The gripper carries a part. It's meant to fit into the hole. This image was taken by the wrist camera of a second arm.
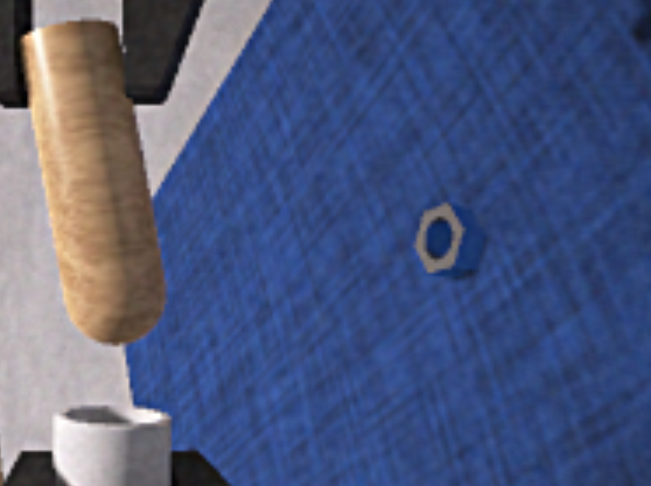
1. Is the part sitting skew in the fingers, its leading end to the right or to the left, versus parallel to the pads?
right
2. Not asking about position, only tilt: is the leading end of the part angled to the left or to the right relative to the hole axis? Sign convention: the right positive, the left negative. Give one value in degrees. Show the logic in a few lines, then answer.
Leading end at (123, 343)
30 mm back along its center line: (87, 134)
If it were straight, that would be at (124, 130)
The difference has a component of 37.7 px to the left
At about 7.15 px/mm, that's 37.7 / 7.15 = 5.3 mm
Its rear end leans asin(5.3 / 30) = 10° that way, so its leading end points to the right
Answer: +10
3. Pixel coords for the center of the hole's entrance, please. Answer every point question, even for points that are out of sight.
(113, 415)
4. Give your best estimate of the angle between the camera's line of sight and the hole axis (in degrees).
80 degrees
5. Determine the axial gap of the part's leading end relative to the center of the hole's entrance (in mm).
11.2 mm
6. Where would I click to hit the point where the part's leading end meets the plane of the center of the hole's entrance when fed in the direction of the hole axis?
(121, 422)
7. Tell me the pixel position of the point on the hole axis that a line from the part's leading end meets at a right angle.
(115, 339)
